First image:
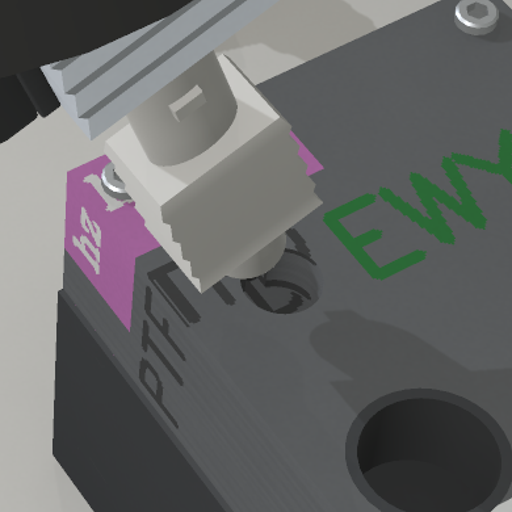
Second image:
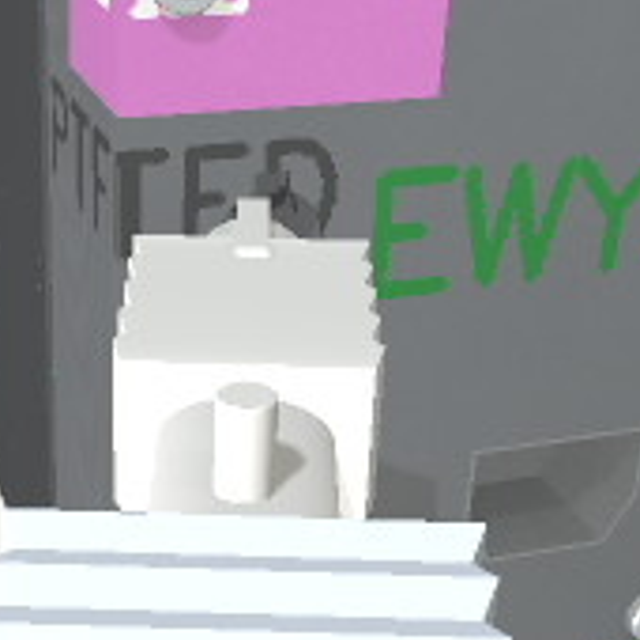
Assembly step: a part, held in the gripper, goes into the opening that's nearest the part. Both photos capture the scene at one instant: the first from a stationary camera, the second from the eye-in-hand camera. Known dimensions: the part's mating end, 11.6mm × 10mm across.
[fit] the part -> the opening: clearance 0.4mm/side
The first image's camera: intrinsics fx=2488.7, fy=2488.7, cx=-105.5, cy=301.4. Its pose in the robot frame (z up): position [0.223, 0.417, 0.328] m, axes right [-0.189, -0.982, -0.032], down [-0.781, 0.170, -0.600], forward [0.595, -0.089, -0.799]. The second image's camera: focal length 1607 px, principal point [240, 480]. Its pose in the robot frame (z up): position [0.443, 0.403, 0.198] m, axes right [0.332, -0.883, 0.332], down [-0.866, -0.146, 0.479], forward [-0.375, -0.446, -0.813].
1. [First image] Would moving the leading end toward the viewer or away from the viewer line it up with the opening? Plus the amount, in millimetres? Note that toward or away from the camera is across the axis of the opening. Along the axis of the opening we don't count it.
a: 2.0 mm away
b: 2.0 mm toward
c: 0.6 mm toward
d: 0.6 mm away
a
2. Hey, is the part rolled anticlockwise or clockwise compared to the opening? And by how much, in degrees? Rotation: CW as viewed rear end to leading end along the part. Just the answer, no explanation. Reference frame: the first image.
1 deg anticlockwise
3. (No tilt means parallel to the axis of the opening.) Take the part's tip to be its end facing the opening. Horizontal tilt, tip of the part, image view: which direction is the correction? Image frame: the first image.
Left
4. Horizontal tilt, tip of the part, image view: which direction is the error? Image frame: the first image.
Right
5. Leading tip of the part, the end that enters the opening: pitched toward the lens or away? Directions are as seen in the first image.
Away
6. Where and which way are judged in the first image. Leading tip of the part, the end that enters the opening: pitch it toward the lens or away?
Toward the lens
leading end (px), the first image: [247, 244]
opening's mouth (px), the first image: [282, 280]
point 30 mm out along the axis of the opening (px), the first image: [305, 128]
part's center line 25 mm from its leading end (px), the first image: [202, 151]
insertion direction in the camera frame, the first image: [0.03, 0.60, 0.80]
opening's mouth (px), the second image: [269, 246]
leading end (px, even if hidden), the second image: [250, 271]
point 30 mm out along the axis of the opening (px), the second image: [406, 390]
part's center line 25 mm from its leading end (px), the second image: [246, 405]
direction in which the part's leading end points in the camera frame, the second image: [0.02, -0.50, 0.87]
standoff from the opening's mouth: 8.9 mm
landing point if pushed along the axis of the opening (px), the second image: [217, 233]
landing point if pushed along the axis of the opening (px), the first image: [242, 287]
